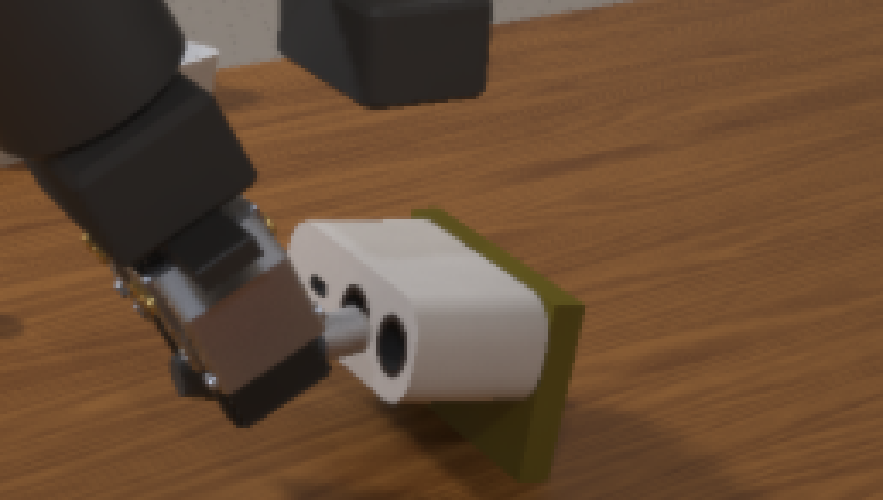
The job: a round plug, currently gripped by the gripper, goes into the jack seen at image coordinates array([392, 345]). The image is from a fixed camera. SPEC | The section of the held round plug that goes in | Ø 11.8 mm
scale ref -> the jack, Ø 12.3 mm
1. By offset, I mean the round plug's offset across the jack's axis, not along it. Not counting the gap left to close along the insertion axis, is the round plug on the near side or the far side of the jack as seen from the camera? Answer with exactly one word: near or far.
near
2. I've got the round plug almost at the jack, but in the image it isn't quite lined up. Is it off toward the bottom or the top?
top
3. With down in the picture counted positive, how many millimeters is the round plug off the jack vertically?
-5 mm
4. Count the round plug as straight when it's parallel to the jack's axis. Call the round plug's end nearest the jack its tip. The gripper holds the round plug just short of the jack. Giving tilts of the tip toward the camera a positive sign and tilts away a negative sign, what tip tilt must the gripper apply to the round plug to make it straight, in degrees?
-8°
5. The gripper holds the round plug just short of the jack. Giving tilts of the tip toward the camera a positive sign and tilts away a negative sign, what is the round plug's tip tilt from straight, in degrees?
+8°
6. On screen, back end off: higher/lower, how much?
Lower, 14°
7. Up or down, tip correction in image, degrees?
Down 14°
